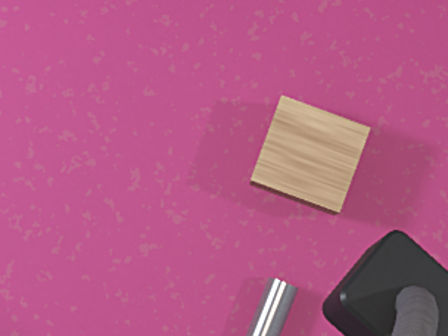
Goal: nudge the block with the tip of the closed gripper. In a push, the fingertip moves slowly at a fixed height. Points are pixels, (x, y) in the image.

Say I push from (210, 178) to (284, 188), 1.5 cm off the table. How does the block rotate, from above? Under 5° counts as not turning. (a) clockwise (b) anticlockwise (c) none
b
